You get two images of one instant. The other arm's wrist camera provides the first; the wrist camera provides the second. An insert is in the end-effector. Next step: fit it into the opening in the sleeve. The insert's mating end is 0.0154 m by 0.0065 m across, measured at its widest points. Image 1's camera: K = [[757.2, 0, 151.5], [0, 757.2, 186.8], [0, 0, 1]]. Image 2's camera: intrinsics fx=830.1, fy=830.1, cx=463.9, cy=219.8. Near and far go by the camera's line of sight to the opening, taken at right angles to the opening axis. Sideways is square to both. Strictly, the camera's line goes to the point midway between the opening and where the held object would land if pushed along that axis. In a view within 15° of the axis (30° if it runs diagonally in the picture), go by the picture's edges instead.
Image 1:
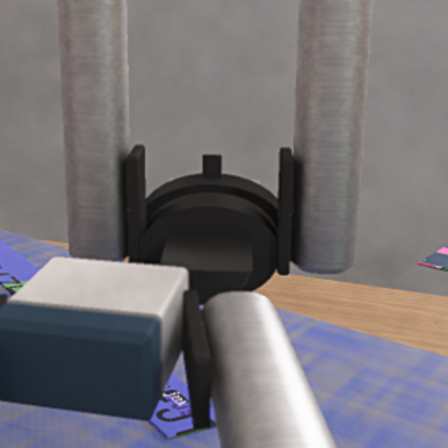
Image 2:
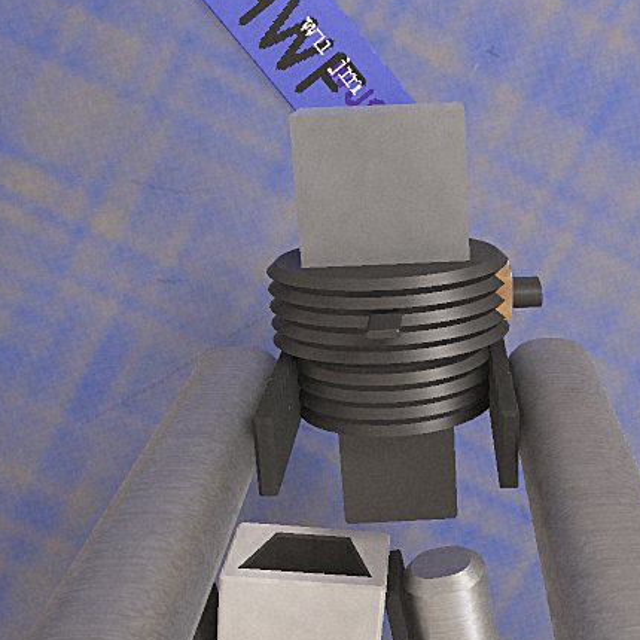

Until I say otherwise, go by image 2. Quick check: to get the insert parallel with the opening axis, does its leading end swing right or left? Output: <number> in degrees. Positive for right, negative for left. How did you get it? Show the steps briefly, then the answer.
Leading end at (402, 508)
50 mm back along its center line: (381, 156)
If it were straight, that would be at (439, 159)
The difference has a component of 57.4 px left
At about 7.99 px/mm, that's 57.4 / 7.99 = 7.2 mm
Its rear end leans asin(7.2 / 50) = 8° that way, so its leading end points right
So: -8

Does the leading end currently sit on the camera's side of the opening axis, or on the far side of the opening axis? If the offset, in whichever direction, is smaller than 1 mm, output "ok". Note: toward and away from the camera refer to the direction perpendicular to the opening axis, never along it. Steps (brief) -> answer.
Image 2: leading end at (402, 508), opening at (309, 553)
Image 1: leading end at (205, 288), opening at (119, 298)
Let g be the gap along the axis, d the offset away from image 2's camera, and s the offset to the right in image 2
s ≈ 12.4 mm
In image 2 it looks 6.0 mm out along the axis: 0.8 g + 0.6 d - 0.04 s = 6.0
In image 1 it looks 9.6 mm out along the axis: 0.49 g - 0.74 d + 0.46 s = 9.6
Solving: g = 8.1 mm, d = 0.1 mm
So: ok

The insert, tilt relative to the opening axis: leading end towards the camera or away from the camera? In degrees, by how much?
towards, 1°

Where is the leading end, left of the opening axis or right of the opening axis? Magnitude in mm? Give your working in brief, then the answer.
Leading end at (402, 508), opening at (309, 553)
Gap along the axis ≈ 8.0 mm
Pushed straight in, it lands at (397, 557)
Its miss has a component of 87.9 px right
Scale that way ≈ 7.08 px/mm
Offset = 87.9 / 7.08 = 12.4 mm
So: right, 12.4 mm
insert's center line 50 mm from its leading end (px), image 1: (213, 202)
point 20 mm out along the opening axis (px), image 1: (150, 254)
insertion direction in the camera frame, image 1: [-0.25, 0.26, -0.93]
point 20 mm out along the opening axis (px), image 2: (319, 425)
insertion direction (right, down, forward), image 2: [-0.11, 0.96, 0.25]
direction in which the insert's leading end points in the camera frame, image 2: [0.03, 0.97, 0.25]
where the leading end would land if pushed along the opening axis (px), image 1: (196, 308)
